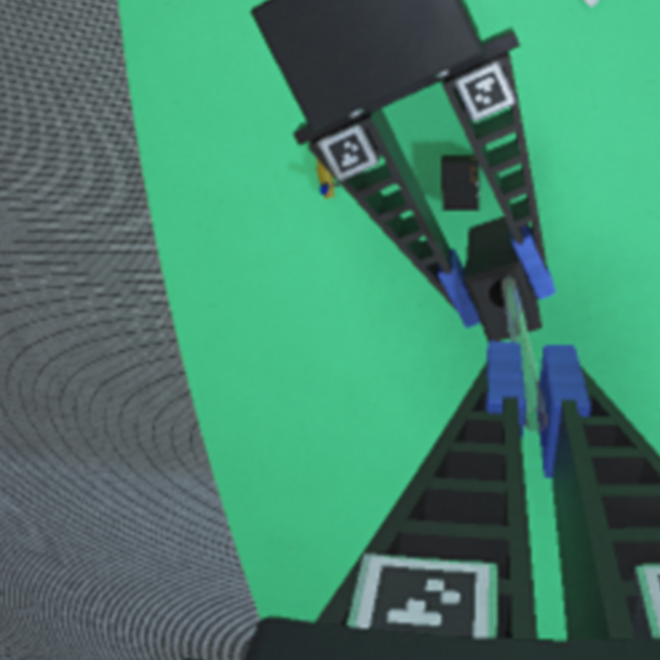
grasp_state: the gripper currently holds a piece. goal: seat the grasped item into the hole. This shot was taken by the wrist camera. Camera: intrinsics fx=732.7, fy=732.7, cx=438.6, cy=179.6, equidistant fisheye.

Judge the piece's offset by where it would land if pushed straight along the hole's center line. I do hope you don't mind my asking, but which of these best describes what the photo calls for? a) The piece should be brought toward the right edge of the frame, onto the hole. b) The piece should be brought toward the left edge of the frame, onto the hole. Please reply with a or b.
b
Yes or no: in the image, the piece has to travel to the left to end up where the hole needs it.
Yes
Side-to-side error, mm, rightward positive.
2.1 mm
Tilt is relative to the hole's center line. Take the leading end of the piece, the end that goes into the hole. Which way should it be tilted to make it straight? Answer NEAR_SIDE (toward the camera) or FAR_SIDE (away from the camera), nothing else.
NEAR_SIDE
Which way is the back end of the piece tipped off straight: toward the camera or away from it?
The back end is tipped toward the camera.
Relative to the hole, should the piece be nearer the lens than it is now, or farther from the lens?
Farther
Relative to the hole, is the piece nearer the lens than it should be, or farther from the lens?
Nearer
